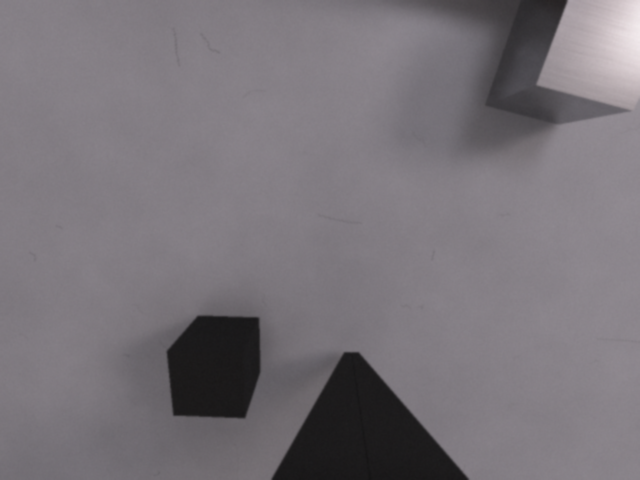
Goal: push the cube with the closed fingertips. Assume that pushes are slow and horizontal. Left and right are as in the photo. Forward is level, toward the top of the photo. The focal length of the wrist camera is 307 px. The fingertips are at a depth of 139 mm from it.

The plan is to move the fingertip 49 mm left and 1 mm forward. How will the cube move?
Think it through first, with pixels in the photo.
The push goes from [351, 356] to [244, 351].
In the photo, it goes mostly left.
The center of mass is at [219, 362]. Projected to the push's height, it's at [225, 351].
The push's line passes through the center of mass.
Pushing left, through the center of mass, slides it with almost no turn.
Answer: It slides along with almost no turn.

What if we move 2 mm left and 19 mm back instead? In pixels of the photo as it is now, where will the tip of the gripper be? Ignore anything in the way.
[345, 392]
